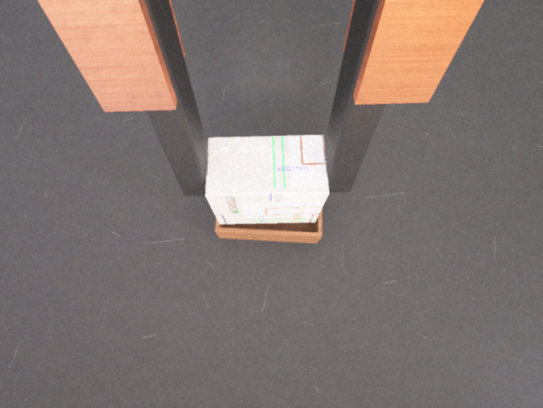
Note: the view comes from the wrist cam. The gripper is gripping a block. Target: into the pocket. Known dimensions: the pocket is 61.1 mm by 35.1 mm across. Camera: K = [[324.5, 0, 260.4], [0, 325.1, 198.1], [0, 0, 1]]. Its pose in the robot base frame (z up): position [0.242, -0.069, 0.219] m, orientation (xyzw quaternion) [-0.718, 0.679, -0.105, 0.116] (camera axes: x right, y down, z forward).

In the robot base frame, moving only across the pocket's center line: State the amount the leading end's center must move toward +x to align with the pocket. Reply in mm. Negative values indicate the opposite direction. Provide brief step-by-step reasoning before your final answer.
Move to the right ≈ 2.1 mm, along [0.00, -1.00, 0.00]
Move further from the camera ≈ 0.4 mm, along [1.00, 0.00, 0.00]
x: 2.1 × 0.0 + 0.4 × 1.0 = 0.4 mm
Answer: 0.4

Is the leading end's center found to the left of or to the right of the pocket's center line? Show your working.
Leading end at [266, 199], pocket at [269, 202]
Gap along the axis ≈ 8.3 mm
Pushed straight in, it lands at [266, 203]
Its miss has a component of 3.3 px to the left
Scale that way ≈ 1.58 px/mm
Offset = 3.3 / 1.58 = 2.1 mm
Answer: Left

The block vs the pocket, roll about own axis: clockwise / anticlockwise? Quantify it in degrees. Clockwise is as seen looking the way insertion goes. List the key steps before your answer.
Across its leading end, its midline runs from [221, 200] to [311, 198]
Matched to the pocket, that would run from [221, 197] to [312, 201]
So it's rolled about 4° anticlockwise
Answer: 4° anticlockwise

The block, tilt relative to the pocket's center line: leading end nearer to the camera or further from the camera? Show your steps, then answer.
If it were straight, the block would be seen about 18° from end-on
It's seen about 20° from end-on
Its rear end leans 20 - 18 = 2° further from the camera, so its leading end points nearer to the camera
Answer: Nearer

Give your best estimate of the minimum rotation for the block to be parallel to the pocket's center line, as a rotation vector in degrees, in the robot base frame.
[1, -2, 0]

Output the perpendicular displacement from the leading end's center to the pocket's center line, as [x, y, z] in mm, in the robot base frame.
[0.4, -2.1, 0.0]

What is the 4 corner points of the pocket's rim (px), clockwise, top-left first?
[224, 174], [318, 179], [318, 232], [219, 227]

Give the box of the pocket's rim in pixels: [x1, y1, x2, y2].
[219, 174, 318, 232]

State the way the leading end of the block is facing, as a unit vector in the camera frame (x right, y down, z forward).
[0.02, 0.35, 0.94]

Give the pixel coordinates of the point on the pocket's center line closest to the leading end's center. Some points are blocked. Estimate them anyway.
[270, 198]

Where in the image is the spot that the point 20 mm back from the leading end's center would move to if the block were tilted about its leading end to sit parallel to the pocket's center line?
[267, 188]
